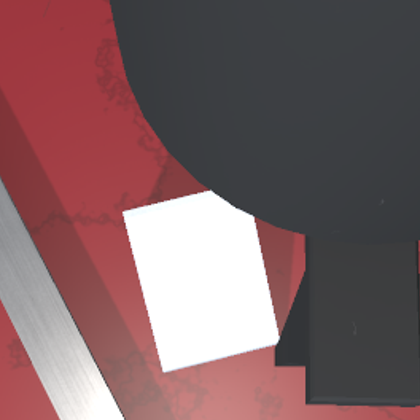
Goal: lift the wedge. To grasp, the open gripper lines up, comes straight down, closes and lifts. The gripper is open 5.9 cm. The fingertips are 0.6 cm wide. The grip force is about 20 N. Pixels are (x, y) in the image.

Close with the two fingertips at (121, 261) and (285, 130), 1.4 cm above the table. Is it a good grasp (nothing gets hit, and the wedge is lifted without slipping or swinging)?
No.
